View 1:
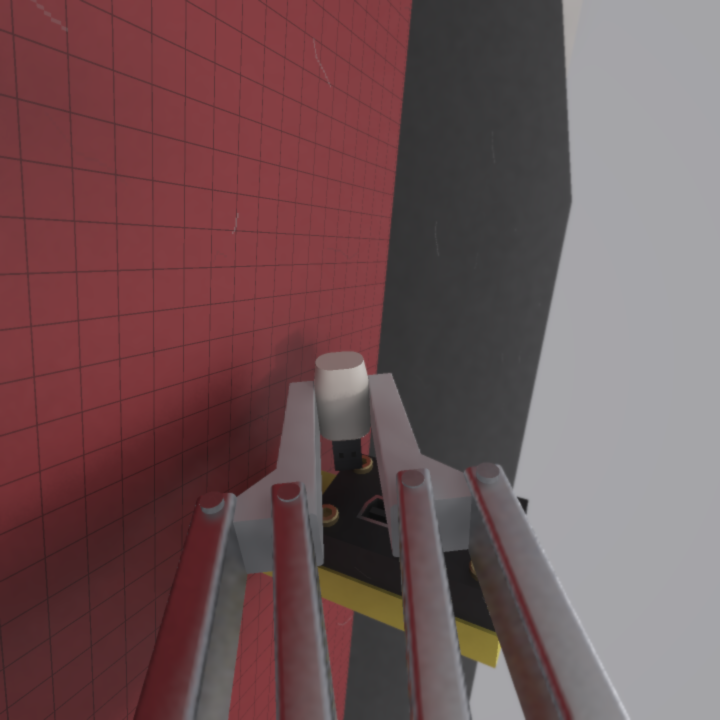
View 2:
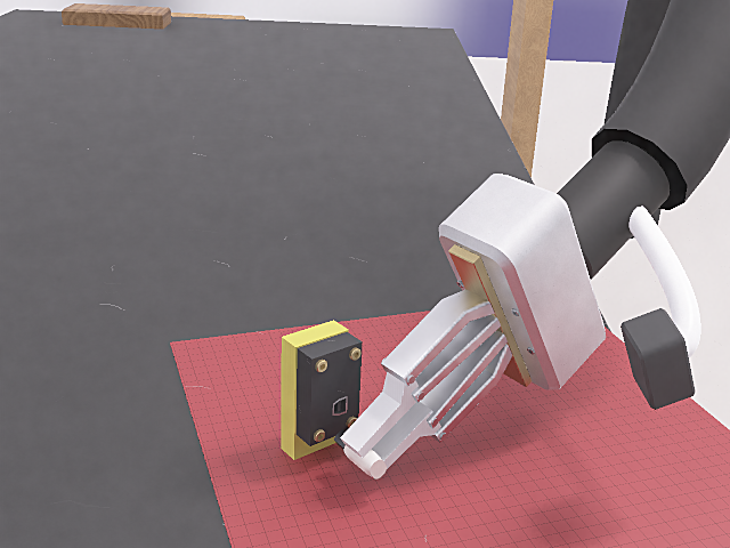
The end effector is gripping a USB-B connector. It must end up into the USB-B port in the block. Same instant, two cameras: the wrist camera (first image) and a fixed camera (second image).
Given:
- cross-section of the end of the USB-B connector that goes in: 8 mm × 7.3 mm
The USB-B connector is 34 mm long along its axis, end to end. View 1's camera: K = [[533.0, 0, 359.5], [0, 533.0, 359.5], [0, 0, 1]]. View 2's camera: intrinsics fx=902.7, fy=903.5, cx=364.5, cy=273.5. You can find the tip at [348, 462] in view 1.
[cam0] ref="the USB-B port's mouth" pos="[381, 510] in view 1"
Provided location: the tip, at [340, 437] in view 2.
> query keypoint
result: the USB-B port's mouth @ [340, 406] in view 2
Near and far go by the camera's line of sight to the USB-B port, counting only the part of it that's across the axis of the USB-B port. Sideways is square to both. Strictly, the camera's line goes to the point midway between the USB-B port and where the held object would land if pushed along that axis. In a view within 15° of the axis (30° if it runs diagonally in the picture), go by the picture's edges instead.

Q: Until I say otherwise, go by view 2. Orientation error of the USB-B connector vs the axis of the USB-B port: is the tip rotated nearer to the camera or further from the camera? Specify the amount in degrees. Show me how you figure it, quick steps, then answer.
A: If it were straight, the USB-B connector would be seen about 50° from end-on
It's seen about 49° from end-on
Its back end leans 50 - 49 = 1° nearer to the camera, so its tip points further from the camera
Answer: further, 1°

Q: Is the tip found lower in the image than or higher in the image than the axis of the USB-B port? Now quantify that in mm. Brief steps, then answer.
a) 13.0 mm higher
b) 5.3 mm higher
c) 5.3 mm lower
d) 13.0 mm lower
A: Tip at [340, 437], USB-B port at [340, 406]
Gap along the axis ≈ 8.8 mm
Pushed straight in, it lands at [330, 429]
Its miss has a component of 23.7 px toward the bottom of the picture
Scale that way ≈ 1.82 px/mm
Offset = 23.7 / 1.82 = 13.0 mm
Answer: d

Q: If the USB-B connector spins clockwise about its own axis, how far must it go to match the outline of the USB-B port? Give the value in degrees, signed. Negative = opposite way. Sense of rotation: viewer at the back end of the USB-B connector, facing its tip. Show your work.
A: Across its tip, its midline runs from [335, 441] to [344, 432]
Matched to the USB-B port, that would run from [334, 439] to [345, 435]
So it's rolled about 31° anticlockwise
Answer: 31
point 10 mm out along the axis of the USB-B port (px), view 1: [379, 484]
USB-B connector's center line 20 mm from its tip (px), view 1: [343, 405]
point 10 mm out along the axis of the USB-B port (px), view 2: [350, 415]
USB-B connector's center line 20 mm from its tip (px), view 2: [361, 455]
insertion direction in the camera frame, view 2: [-0.62, -0.35, 0.70]
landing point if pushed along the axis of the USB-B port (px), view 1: [350, 484]
